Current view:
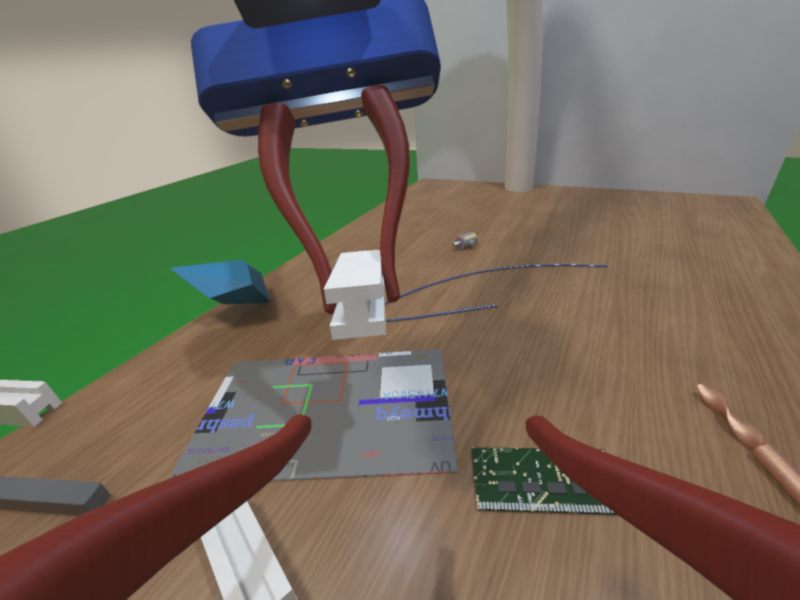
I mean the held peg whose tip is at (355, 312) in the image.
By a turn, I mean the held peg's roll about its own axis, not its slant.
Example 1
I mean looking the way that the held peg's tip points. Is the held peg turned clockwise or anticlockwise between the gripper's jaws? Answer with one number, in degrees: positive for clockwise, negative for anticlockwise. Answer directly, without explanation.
-5.0
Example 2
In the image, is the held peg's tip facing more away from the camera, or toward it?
Toward
